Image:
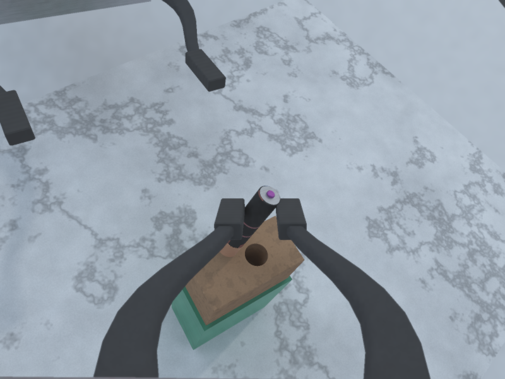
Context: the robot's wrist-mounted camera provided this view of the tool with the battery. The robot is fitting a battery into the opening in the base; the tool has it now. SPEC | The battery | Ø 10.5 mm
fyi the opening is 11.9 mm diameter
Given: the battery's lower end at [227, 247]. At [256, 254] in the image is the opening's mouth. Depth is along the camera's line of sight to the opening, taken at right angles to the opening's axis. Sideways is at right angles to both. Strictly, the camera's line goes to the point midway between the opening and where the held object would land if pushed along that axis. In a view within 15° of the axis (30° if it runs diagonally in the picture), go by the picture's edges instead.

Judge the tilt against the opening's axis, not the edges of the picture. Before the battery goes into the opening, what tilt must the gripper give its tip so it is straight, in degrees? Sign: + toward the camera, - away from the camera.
-16°

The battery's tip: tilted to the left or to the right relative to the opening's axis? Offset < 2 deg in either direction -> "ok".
left

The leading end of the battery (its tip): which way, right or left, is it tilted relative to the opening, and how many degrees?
Left, 9°

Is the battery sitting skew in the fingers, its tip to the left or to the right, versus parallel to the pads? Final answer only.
left

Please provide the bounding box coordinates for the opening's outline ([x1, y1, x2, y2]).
[244, 243, 267, 266]

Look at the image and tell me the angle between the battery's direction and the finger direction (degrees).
64 deg

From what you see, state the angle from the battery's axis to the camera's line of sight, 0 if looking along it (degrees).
39 deg

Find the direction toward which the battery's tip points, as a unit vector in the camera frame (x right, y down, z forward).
[-0.45, 0.60, 0.67]

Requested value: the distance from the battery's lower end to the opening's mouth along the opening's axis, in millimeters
1.6 mm

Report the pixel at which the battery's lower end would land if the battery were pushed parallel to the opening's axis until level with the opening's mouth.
[226, 249]

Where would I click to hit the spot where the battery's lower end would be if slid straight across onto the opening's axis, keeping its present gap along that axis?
[257, 253]
